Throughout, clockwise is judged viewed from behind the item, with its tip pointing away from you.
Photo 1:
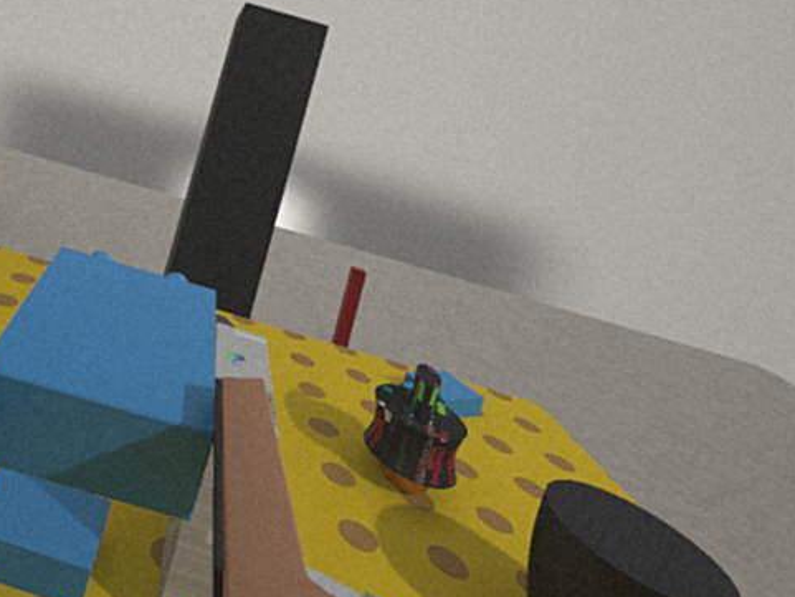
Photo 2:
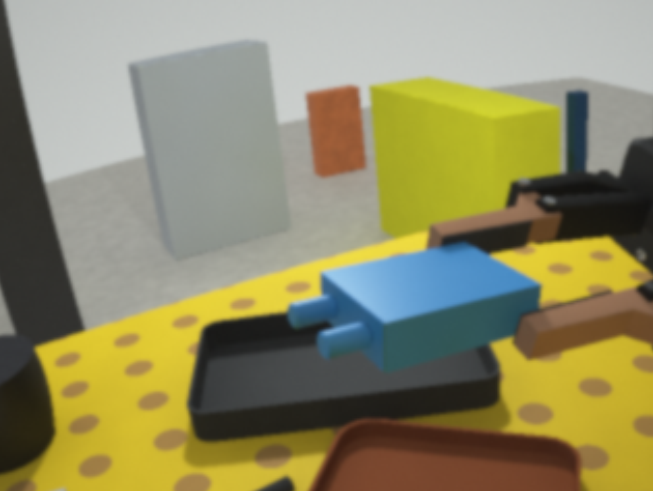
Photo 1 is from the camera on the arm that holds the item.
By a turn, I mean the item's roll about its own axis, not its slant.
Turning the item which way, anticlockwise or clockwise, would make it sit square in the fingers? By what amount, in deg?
Anticlockwise, 14°

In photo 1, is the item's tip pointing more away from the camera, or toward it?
Away
